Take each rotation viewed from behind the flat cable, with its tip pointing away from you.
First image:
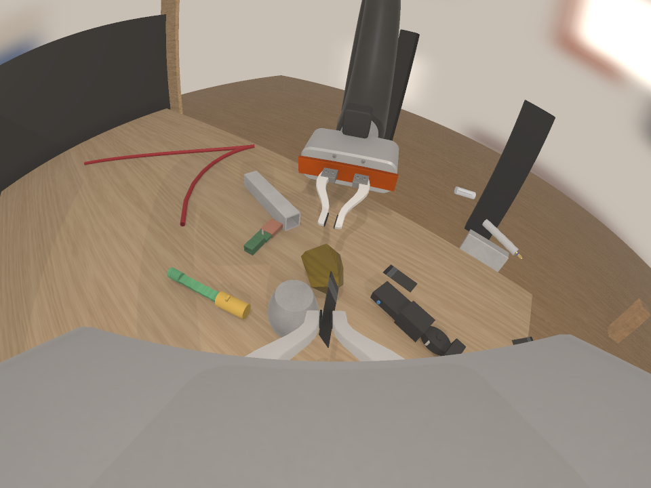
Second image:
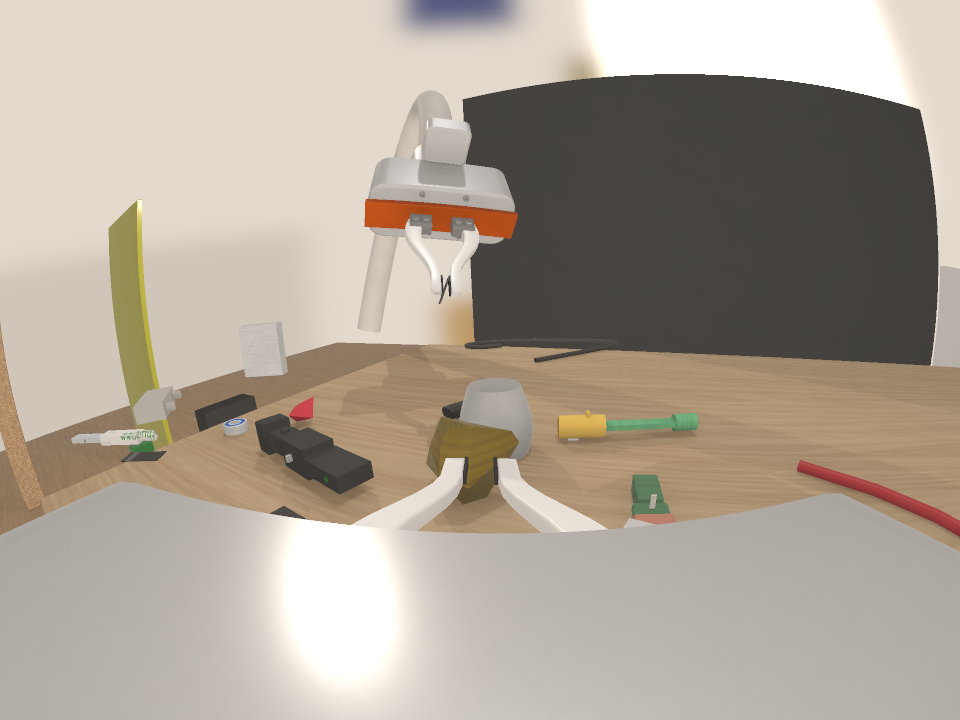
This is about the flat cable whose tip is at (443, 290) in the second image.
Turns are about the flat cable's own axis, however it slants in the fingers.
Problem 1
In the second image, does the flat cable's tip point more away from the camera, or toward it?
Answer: toward
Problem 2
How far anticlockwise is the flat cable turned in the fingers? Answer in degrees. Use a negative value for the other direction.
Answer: +16
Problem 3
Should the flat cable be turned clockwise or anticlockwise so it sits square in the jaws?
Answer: clockwise
